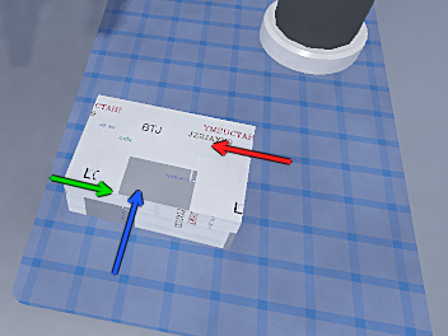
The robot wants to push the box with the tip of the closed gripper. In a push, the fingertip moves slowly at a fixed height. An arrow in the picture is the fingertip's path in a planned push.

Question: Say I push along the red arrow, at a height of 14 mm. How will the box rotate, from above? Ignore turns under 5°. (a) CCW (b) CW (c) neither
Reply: a
